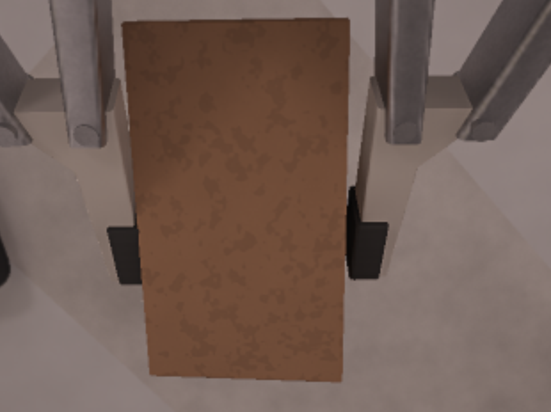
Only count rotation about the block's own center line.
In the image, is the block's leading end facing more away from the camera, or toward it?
away

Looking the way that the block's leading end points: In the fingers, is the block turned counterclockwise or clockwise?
clockwise
